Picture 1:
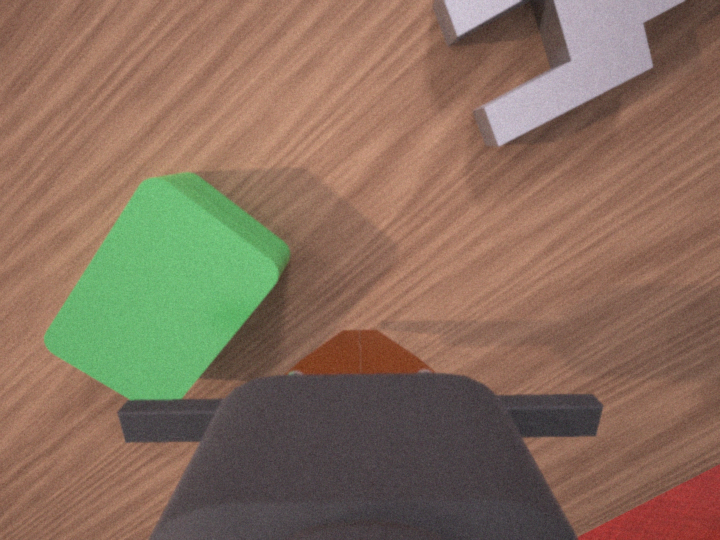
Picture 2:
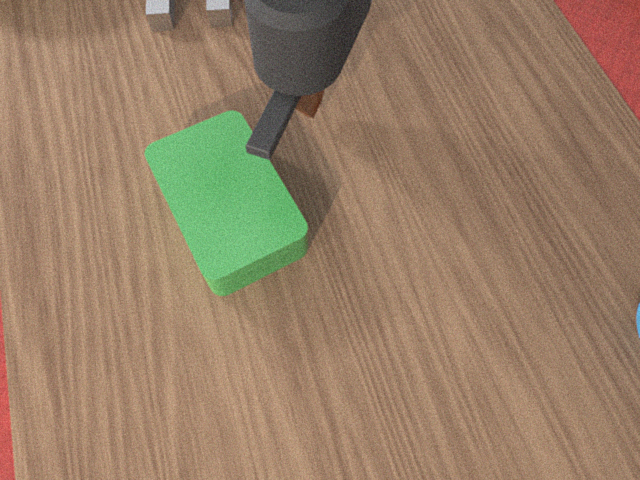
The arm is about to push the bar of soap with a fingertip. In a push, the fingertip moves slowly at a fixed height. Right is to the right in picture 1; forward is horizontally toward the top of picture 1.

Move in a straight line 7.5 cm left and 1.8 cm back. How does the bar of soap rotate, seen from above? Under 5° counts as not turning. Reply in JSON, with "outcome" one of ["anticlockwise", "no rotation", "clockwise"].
{"outcome": "clockwise"}
